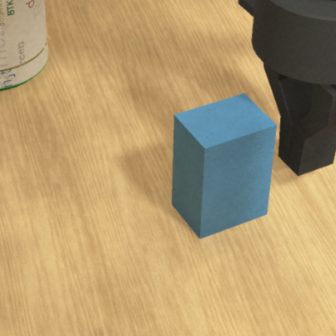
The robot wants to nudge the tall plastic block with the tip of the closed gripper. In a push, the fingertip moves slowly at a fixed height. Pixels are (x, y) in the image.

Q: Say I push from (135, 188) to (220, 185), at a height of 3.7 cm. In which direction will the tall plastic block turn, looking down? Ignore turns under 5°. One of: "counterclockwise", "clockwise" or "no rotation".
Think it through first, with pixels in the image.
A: In the image, it goes mostly right.
The center of mass is at (222, 166). Projected to the push's height, it's at (222, 157).
The push's line passes below the center of mass.
Pushing right, below the center of mass, turns it counterclockwise.
Answer: counterclockwise
